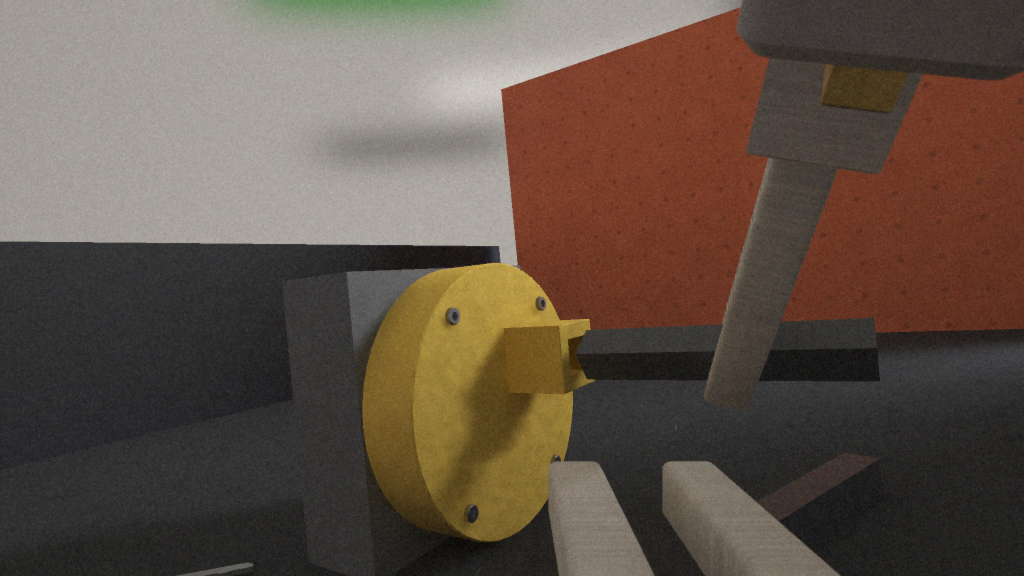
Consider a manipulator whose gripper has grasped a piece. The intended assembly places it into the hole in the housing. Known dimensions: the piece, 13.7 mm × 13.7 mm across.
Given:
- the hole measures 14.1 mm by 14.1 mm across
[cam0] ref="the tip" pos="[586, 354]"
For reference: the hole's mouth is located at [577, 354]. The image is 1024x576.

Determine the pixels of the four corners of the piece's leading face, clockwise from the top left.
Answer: [586, 330], [596, 355], [586, 379], [575, 353]

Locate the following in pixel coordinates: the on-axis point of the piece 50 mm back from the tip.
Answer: [718, 352]

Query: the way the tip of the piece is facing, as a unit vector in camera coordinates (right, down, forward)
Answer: [-0.84, 0.08, 0.53]

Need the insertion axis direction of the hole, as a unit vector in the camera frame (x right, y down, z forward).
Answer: [-0.82, 0.08, 0.57]

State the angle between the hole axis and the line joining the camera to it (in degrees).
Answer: 62°

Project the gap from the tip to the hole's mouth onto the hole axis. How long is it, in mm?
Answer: 3.8 mm

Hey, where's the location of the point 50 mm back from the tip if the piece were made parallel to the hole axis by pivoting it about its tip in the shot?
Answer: [716, 353]

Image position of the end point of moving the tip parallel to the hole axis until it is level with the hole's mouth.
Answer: [577, 354]

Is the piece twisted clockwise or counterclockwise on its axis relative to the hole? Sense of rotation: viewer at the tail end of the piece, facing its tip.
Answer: counterclockwise

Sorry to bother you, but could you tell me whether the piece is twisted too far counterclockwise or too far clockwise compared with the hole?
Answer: Counterclockwise

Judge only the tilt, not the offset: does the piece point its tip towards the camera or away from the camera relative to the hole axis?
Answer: towards
